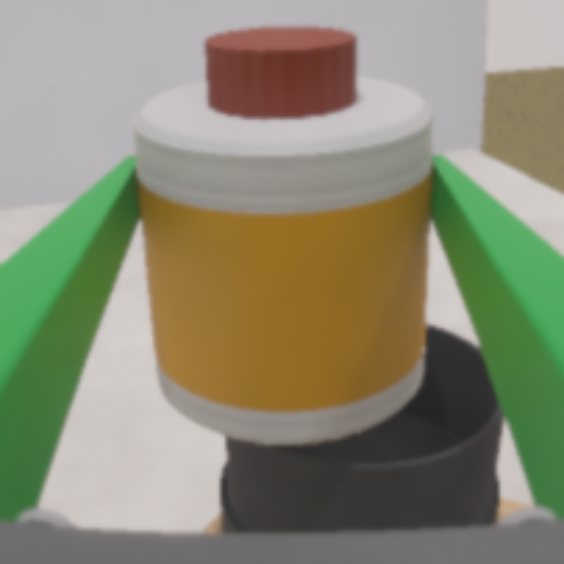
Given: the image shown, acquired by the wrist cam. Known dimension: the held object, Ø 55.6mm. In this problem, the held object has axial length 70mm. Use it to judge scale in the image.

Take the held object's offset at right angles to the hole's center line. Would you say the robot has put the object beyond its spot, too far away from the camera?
No
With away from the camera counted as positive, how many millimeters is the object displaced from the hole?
-8 mm
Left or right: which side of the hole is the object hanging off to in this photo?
left
